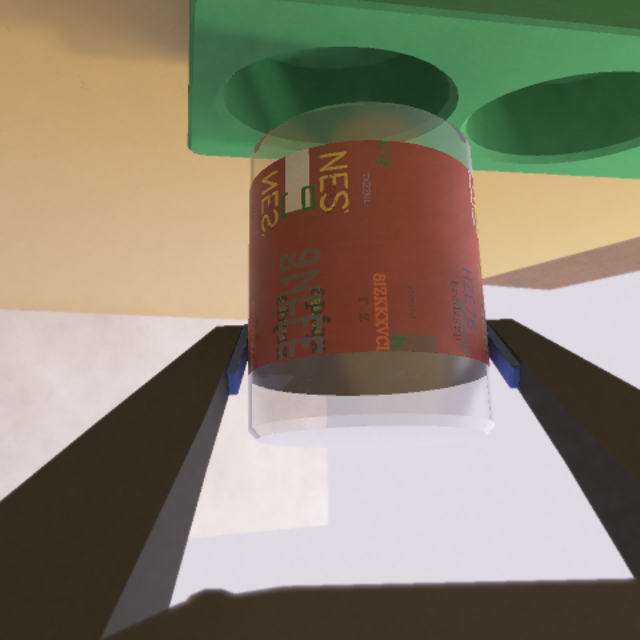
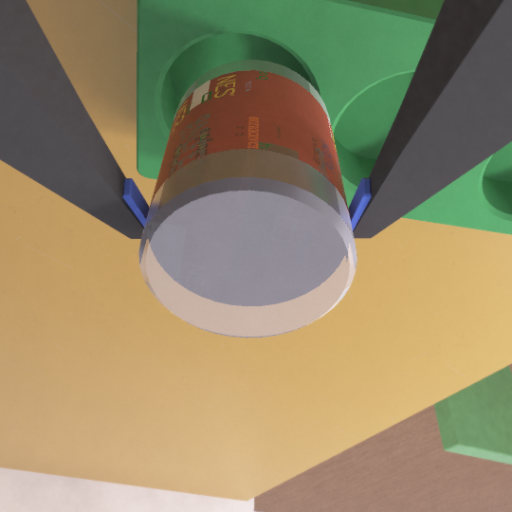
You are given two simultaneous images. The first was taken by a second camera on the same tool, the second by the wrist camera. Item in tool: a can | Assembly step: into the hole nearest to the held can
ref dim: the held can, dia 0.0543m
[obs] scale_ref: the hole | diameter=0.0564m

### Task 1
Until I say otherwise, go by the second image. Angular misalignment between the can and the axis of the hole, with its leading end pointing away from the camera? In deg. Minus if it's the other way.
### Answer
+8
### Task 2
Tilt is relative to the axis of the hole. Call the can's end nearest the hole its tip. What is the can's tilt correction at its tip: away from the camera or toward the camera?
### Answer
The tip needs 8° toward the camera.
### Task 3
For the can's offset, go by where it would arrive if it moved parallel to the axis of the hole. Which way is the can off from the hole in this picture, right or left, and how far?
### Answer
Right, 5 mm
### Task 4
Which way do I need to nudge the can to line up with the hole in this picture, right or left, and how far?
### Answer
Left, 5 mm
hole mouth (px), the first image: (336, 108)
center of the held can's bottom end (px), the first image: (359, 158)
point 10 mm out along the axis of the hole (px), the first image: (337, 146)
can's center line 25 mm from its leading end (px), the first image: (362, 252)
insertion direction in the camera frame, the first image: [-0.02, -0.99, 0.15]
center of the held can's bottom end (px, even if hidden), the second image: (252, 136)
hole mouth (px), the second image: (238, 113)
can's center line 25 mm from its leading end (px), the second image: (251, 176)
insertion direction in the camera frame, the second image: [0.01, -0.79, 0.62]
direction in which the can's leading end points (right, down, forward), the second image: [0.01, -0.70, 0.72]
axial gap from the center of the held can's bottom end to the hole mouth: 13 mm
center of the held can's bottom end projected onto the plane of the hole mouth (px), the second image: (253, 114)
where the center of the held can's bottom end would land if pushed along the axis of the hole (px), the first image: (357, 109)
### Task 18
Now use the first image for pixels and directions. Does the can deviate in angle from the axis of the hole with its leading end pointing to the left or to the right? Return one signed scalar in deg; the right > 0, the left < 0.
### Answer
-1
